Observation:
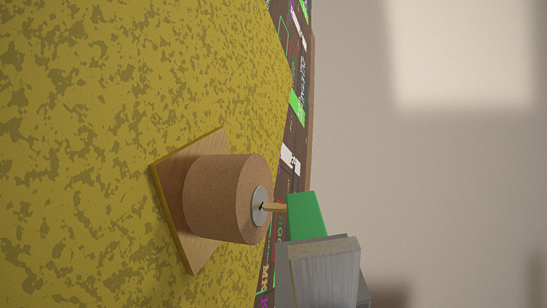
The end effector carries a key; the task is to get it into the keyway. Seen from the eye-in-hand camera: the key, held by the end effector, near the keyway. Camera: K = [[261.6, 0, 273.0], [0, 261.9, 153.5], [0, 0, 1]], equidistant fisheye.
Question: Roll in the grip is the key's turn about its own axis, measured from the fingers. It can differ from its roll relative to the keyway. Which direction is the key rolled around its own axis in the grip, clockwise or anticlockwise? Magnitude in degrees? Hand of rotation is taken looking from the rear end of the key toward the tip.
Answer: Hard to tell from this view: somewhere between 31° clockwise and 8° anticlockwise. A closer look or another angle would help.
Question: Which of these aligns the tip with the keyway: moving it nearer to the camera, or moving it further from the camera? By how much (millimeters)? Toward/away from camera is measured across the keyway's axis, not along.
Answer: 0.0 mm
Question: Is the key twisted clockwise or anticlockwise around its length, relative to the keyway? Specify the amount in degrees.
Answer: Can't tell exactly from this view: probably between 22° clockwise and 17° anticlockwise. I'd look again from closer, or from another side.
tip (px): (262, 206)
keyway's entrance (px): (261, 206)
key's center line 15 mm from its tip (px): (282, 207)
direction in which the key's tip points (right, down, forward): [-0.94, 0.02, 0.34]
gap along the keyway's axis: 1.2 mm
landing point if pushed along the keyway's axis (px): (261, 206)
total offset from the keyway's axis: 0.0 mm
